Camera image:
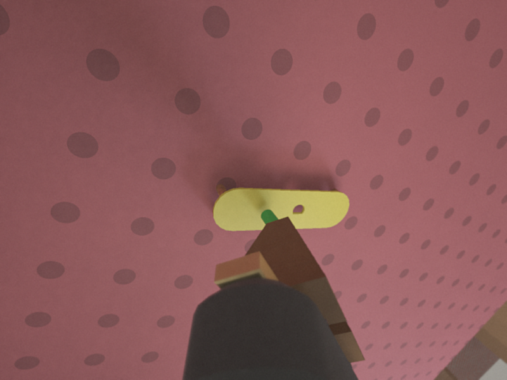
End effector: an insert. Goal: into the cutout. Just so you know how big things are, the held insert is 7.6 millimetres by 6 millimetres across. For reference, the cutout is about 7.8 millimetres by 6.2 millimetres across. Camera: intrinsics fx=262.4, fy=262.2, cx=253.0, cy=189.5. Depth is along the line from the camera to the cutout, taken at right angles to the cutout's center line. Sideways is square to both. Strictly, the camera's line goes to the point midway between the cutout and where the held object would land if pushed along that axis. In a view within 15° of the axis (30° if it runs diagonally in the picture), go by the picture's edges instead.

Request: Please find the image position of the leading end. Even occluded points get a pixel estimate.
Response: (266, 214)
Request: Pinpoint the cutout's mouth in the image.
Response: (298, 210)
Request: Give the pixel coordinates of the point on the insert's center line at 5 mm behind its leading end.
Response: (270, 219)
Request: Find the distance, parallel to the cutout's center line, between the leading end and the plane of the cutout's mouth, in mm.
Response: 3 mm
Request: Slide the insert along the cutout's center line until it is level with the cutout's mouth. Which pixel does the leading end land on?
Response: (264, 212)
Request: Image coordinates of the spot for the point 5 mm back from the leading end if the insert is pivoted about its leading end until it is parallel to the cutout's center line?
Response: (270, 219)
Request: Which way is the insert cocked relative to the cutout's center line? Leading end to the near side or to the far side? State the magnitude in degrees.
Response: 0.0 deg
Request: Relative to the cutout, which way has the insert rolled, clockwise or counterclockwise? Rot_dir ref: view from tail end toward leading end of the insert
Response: counterclockwise
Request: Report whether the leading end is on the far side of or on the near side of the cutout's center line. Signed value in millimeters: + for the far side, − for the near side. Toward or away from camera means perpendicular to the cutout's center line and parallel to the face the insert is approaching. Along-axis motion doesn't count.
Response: -16
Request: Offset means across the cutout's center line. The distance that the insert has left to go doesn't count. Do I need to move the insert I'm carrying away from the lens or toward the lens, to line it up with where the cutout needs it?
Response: I need to move it away from the lens.
